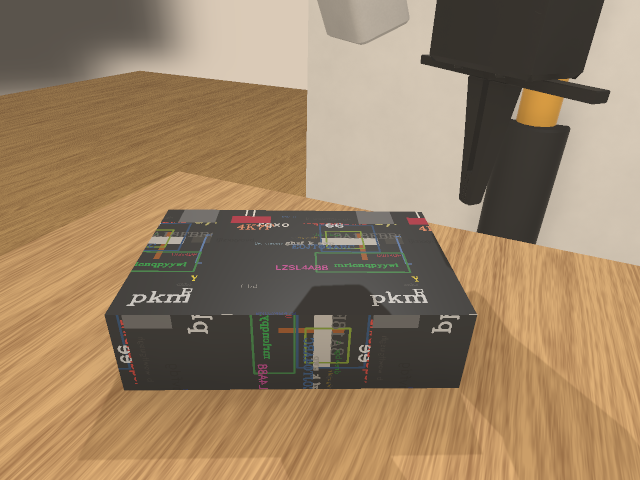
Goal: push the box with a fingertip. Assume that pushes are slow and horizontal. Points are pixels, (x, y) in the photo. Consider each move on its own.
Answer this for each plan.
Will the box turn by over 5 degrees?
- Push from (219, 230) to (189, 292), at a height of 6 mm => Yes
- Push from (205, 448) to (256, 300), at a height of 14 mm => Yes
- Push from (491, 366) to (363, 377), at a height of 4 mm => Yes
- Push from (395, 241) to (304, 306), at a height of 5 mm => Yes
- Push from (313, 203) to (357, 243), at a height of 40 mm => Yes
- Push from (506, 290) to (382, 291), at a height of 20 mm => No
